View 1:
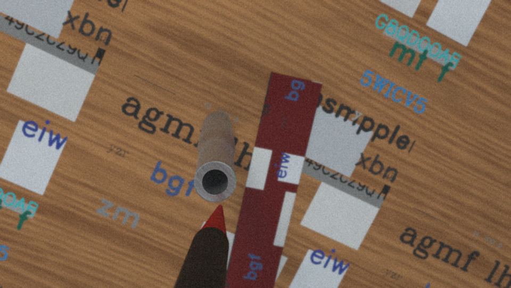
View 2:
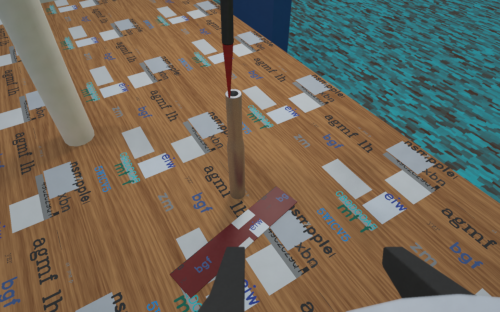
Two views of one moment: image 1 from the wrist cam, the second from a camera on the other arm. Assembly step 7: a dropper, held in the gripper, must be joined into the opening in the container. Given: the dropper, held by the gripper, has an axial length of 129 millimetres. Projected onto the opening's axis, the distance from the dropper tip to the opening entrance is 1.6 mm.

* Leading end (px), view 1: [220, 207]
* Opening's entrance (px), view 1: [215, 182]
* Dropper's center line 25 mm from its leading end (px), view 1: [216, 221]
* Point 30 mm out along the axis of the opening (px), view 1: [214, 204]
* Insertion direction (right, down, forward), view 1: [-0.07, -0.17, 0.98]
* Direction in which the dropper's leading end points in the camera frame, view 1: [-0.02, -0.07, 1.00]
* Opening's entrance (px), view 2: [233, 93]
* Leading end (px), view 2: [229, 97]
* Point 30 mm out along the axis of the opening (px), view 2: [232, 67]
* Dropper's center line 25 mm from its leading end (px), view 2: [228, 73]
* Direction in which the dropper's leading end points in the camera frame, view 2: [-0.01, 0.78, 0.63]
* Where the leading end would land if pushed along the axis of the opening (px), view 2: [229, 98]
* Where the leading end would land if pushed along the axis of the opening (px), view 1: [220, 205]
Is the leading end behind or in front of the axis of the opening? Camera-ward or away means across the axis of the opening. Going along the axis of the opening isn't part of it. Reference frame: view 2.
In front
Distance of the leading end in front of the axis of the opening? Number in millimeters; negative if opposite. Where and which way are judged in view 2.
9
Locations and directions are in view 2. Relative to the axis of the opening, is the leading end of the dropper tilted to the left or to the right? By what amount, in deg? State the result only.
1° left
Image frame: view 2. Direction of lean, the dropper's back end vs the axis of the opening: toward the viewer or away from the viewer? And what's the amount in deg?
6° away
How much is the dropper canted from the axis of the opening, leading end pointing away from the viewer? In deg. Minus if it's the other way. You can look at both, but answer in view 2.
-6
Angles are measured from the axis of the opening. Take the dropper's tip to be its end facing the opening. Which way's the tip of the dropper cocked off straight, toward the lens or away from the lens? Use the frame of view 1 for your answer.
Away
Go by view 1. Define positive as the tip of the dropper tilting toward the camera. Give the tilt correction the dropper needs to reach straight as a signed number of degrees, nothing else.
6
